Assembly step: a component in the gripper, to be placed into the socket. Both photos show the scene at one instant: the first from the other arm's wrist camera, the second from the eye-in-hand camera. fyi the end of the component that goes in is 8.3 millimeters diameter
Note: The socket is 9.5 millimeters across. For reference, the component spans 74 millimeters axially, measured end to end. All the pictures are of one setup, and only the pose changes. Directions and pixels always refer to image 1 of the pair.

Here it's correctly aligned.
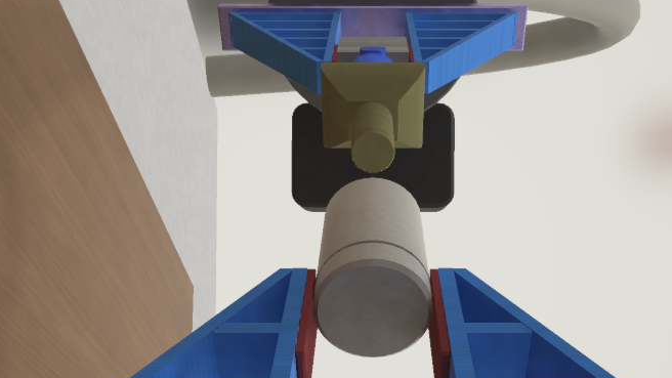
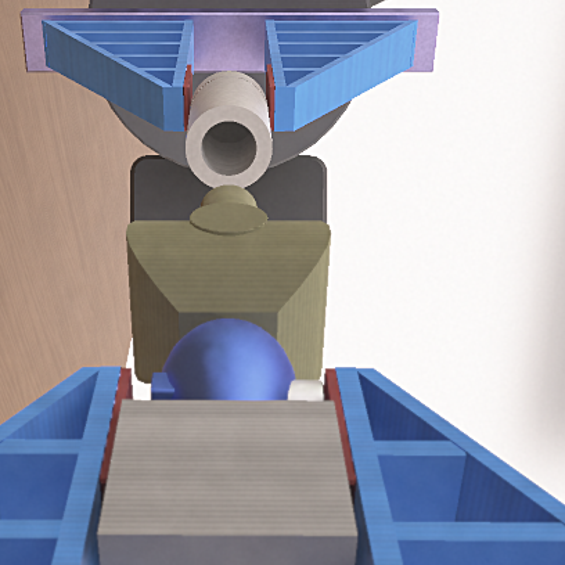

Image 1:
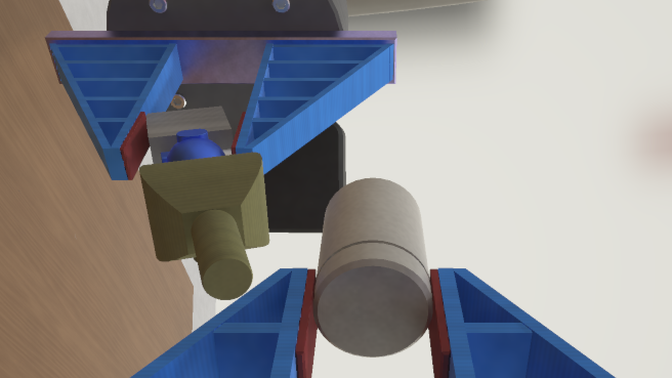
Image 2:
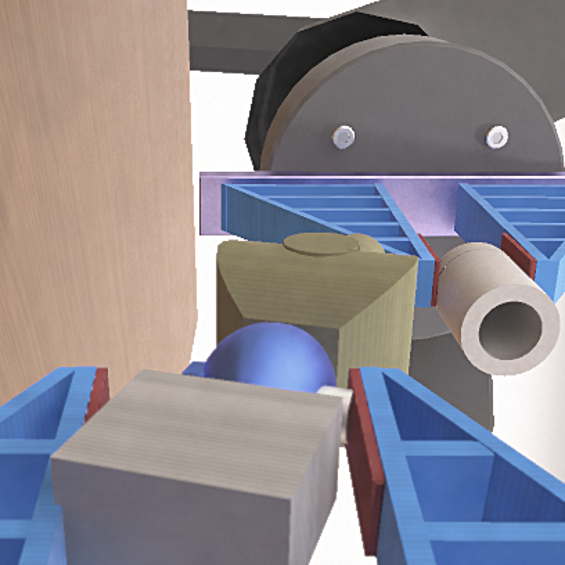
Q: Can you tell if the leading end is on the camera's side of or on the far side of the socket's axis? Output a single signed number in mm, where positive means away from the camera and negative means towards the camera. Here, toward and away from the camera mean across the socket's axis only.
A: 16
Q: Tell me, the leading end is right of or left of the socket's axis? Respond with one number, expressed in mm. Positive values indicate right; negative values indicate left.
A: -21
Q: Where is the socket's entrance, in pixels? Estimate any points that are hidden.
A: (372, 222)
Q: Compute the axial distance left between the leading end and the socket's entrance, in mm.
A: 1 mm
